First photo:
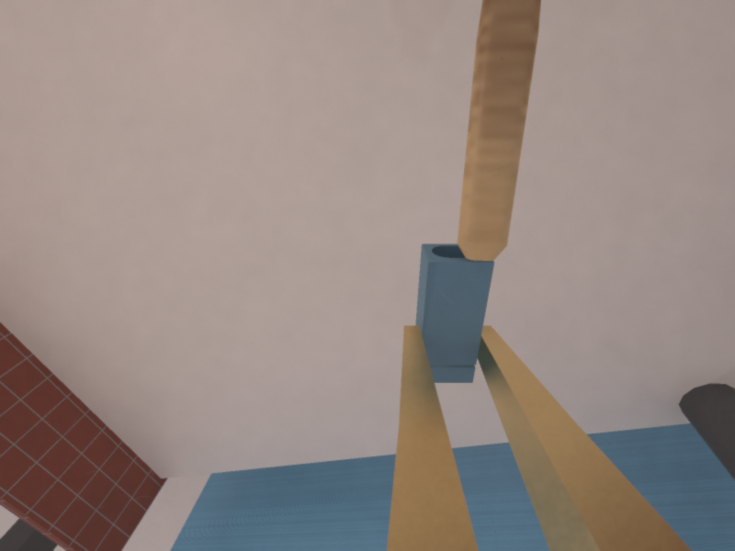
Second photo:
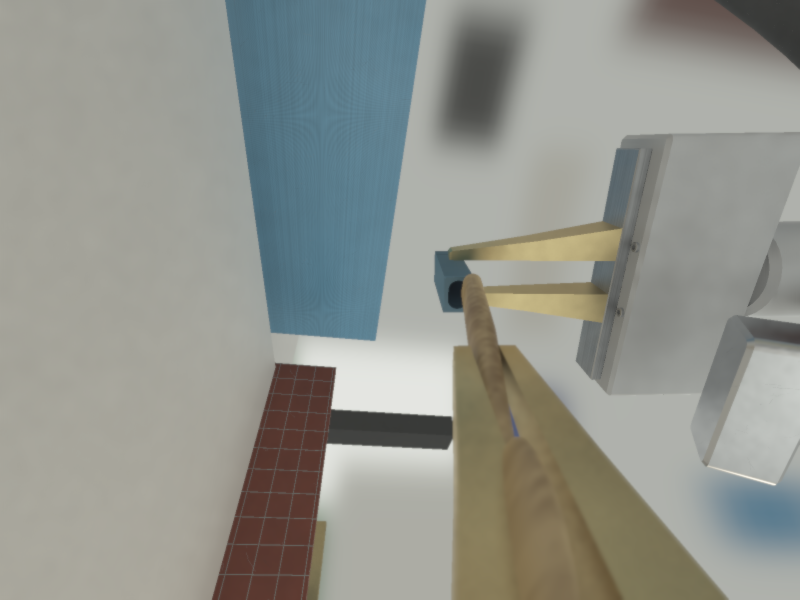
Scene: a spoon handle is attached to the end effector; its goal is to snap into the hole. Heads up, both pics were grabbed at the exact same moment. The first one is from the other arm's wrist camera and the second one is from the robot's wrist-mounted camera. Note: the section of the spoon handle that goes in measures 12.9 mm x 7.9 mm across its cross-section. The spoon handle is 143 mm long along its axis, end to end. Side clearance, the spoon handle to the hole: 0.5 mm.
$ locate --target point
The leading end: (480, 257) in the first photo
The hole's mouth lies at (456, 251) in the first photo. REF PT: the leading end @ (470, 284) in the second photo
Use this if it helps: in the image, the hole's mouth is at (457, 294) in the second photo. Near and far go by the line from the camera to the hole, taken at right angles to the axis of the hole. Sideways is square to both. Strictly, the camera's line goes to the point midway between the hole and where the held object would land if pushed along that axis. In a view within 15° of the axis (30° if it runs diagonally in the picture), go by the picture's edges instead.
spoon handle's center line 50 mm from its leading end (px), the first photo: (506, 41)
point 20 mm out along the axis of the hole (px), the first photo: (465, 180)
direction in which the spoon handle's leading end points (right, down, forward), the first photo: [0.00, 0.94, 0.35]
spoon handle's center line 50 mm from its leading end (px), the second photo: (481, 336)
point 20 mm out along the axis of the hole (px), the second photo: (465, 313)
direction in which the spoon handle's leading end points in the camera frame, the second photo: [0.10, -0.38, 0.92]
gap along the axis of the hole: 0.4 mm
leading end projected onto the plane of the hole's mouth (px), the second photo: (470, 284)
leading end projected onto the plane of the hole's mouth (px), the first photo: (479, 259)
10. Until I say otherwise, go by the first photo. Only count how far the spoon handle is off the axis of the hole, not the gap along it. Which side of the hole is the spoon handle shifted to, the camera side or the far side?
The camera side, 3.6 mm.
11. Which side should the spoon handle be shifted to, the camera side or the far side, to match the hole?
The far side, 3.6 mm.
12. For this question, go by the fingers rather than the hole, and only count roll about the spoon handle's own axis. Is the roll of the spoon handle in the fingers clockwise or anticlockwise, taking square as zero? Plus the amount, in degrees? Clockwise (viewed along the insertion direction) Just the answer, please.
clockwise, 7°
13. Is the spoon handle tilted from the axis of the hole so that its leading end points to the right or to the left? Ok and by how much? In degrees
right, 2°
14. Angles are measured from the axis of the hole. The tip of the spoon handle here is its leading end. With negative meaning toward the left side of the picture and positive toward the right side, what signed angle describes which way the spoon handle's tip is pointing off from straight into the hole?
+2°
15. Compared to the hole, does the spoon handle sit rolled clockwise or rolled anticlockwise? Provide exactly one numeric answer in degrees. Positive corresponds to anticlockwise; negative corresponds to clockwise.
-7
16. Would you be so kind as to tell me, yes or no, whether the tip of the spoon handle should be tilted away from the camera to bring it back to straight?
Yes
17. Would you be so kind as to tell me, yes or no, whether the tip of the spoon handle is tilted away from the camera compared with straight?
No
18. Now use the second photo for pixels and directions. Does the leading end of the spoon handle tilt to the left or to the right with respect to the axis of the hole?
right
